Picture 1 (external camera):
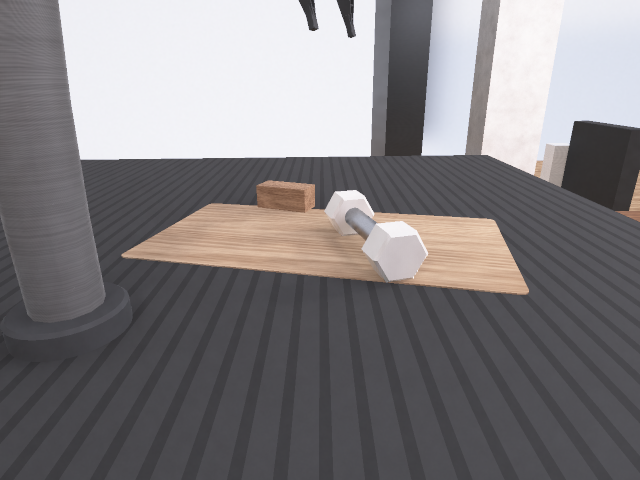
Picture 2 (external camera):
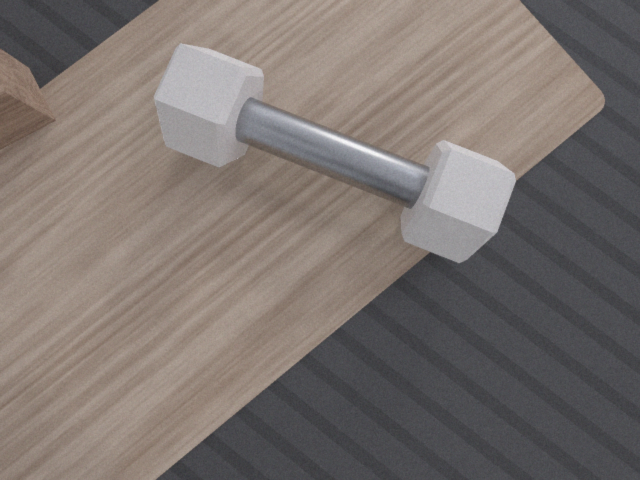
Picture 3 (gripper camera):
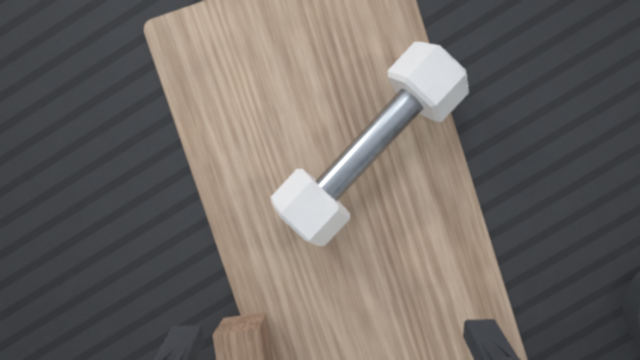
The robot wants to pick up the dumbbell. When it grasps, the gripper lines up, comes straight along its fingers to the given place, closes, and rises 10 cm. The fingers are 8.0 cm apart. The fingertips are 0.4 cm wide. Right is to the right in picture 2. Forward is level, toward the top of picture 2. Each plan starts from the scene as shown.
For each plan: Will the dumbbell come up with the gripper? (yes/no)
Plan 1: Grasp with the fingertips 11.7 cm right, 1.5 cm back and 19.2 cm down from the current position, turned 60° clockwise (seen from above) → no
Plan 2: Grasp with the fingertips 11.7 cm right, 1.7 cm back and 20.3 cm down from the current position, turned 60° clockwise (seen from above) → no
